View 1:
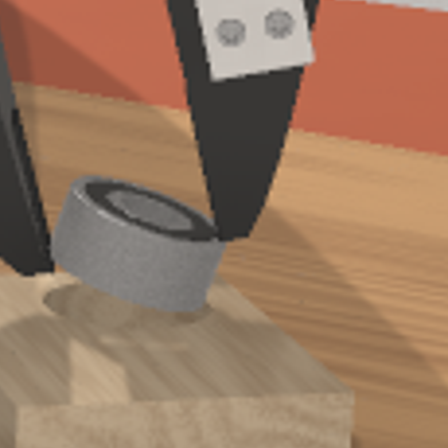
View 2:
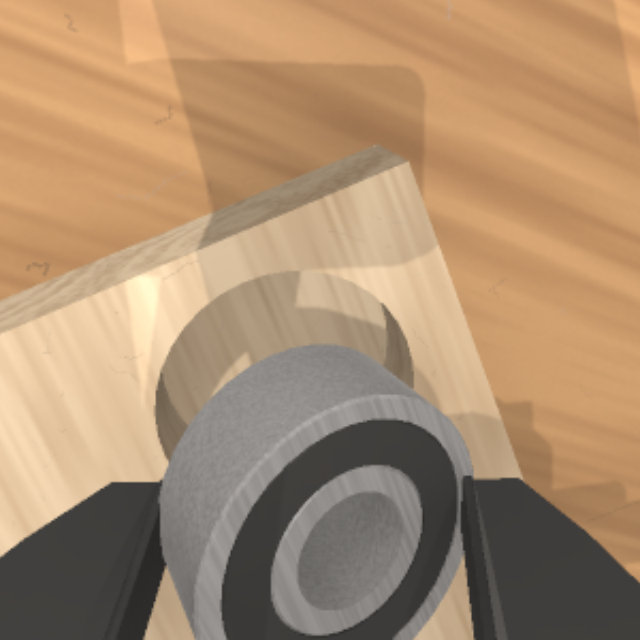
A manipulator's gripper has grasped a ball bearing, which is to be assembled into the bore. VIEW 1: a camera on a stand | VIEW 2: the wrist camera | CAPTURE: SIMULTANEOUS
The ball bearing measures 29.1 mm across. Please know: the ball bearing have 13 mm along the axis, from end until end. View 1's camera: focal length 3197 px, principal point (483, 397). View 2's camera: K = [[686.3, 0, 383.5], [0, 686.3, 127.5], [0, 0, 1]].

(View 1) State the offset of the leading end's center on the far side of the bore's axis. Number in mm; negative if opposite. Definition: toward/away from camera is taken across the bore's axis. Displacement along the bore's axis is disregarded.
-5.5

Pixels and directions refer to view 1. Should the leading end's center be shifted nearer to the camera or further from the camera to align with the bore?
further

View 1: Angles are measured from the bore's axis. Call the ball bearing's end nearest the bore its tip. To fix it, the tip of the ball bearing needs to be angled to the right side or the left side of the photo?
It needs to be angled to the right side.

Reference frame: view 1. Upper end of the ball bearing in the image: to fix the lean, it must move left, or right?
left
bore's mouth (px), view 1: (127, 303)
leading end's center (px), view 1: (126, 275)
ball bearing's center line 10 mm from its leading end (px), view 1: (145, 223)
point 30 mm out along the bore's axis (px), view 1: (136, 140)
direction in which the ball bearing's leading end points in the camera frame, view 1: [-0.37, 0.89, 0.28]
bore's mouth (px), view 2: (290, 396)
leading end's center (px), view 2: (295, 476)
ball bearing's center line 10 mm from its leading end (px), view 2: (339, 533)
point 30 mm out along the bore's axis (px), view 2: (340, 593)
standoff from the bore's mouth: 6.9 mm
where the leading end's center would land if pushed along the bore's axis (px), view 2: (288, 441)
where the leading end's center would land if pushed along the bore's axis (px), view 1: (124, 312)

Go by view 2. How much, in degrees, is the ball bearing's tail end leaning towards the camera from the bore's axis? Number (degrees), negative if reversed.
-4
